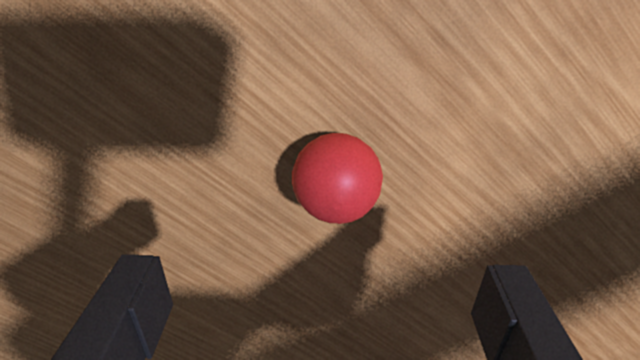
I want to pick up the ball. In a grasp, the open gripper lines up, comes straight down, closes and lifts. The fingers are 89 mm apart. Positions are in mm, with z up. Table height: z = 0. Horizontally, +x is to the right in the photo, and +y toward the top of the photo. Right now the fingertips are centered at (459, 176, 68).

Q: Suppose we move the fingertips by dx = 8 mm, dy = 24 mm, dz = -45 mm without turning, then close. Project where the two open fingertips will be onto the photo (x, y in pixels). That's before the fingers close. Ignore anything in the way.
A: (220, 135) and (478, 141)

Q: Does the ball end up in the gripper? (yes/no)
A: no
